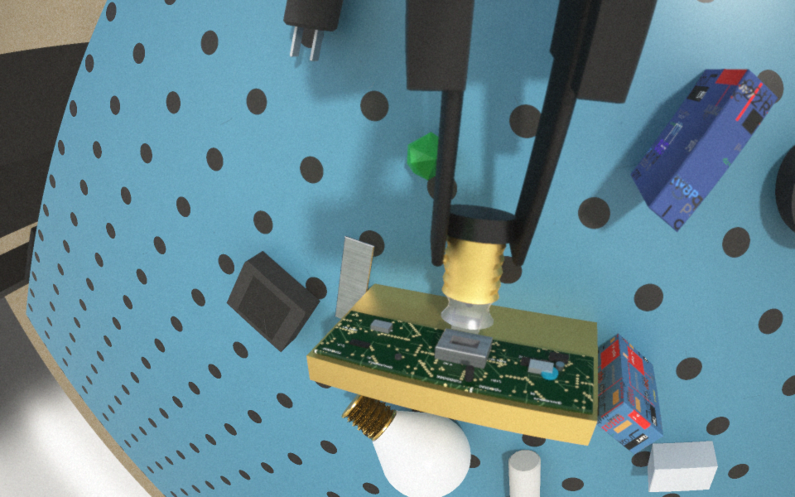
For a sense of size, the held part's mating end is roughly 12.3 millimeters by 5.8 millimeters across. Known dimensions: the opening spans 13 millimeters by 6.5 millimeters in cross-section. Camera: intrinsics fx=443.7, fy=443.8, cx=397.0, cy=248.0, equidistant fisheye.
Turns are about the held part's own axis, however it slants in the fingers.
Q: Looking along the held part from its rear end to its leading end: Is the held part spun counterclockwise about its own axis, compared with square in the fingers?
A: no

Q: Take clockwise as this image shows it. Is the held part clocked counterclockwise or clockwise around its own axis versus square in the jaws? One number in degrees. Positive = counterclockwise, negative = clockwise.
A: -20

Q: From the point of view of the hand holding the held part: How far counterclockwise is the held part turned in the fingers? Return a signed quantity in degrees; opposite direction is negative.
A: -20
